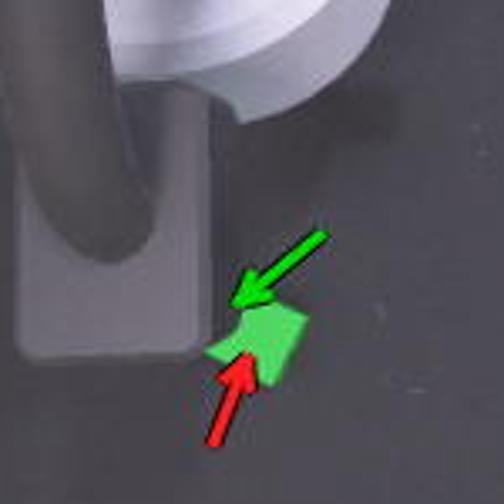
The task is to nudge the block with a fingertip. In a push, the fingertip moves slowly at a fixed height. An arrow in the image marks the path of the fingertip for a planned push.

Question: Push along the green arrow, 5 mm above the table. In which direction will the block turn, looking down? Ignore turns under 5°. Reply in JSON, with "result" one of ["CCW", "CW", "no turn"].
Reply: {"result": "CCW"}
